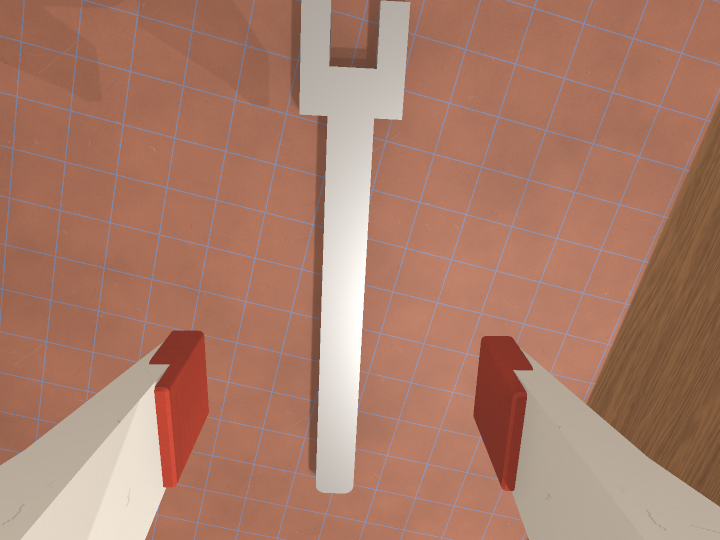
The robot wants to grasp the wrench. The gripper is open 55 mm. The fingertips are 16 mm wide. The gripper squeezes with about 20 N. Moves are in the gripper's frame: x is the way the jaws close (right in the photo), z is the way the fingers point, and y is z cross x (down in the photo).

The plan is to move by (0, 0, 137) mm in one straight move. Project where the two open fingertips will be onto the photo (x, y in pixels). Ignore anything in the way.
(284, 224) and (407, 227)

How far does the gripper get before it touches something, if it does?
All the way
